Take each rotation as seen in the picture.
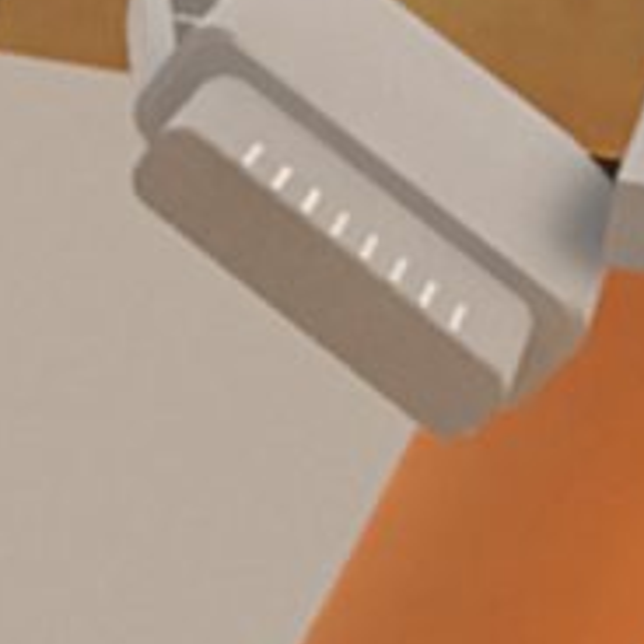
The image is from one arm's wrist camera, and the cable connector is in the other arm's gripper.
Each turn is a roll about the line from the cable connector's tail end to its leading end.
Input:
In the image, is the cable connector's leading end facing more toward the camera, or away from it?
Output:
Toward

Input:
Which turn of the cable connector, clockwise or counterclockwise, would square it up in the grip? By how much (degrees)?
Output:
Counterclockwise, 31°
